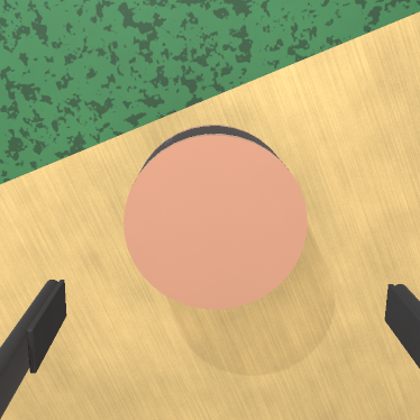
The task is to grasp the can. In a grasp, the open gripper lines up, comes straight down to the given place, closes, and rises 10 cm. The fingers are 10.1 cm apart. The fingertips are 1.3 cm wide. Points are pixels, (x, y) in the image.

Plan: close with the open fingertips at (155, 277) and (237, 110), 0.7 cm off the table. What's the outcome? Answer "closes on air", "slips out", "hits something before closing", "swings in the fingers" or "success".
success
